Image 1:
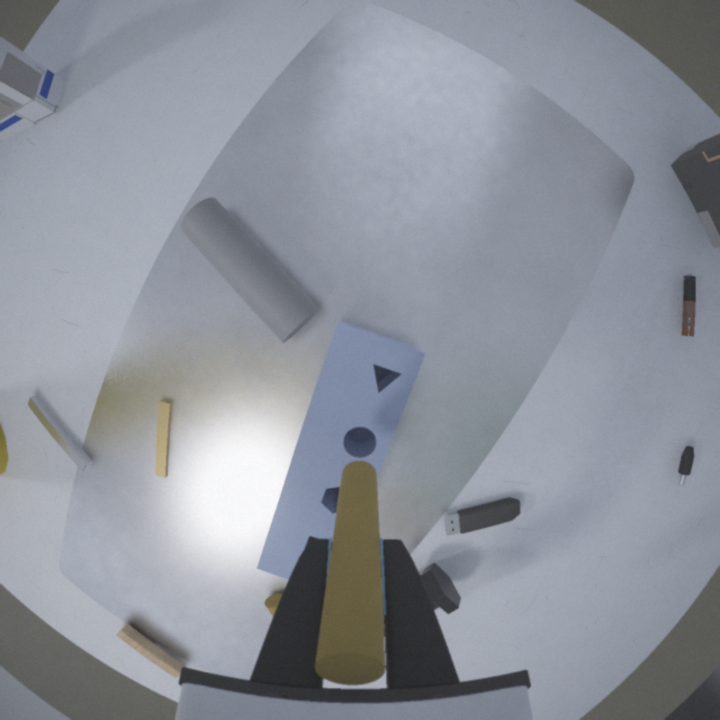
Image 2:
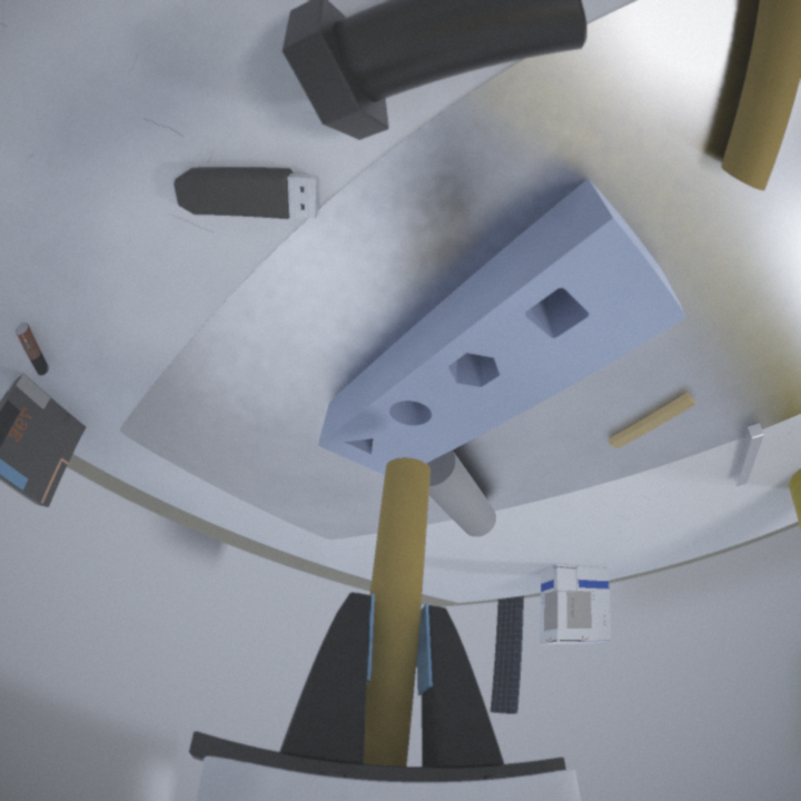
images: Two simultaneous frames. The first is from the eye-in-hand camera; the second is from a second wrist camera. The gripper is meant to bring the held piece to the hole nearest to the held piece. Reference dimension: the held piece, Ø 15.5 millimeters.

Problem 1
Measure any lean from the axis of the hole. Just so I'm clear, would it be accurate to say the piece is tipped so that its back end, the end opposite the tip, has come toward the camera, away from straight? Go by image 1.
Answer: No

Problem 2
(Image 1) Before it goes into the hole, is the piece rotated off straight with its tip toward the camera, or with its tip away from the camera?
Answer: It's rotated with its tip toward the camera.

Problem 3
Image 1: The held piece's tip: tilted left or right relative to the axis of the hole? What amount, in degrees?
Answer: 1° right

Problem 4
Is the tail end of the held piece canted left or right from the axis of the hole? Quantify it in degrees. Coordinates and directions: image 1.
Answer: 1° left

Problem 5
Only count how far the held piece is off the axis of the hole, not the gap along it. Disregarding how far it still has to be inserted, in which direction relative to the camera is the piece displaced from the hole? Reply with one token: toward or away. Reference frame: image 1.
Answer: away
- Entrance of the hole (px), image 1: (359, 442)
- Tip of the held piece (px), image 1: (359, 475)
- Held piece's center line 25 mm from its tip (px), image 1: (357, 506)
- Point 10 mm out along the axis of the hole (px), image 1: (359, 449)
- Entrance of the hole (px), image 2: (410, 413)
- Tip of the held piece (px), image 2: (407, 469)
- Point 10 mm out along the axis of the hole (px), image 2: (407, 435)
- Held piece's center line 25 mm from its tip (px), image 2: (401, 537)
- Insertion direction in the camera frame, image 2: [0.12, -0.79, 0.61]
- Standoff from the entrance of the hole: 27 mm
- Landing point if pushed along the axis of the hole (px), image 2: (415, 405)
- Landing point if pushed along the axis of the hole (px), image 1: (359, 453)
